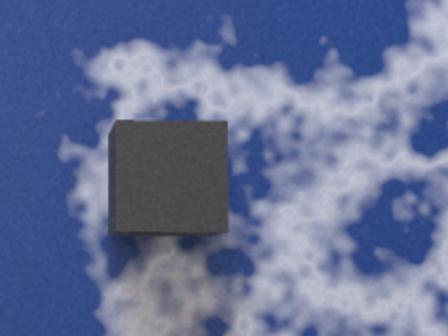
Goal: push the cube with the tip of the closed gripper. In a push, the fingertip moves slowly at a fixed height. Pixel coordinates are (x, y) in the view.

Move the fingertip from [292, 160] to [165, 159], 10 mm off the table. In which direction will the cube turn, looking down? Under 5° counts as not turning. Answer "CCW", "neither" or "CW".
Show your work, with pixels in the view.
In the view, it goes mostly left.
The center of mass is at [165, 180].
The push's line passes above the center of mass.
Pushing left, above the center of mass, turns it counterclockwise.
Answer: CCW
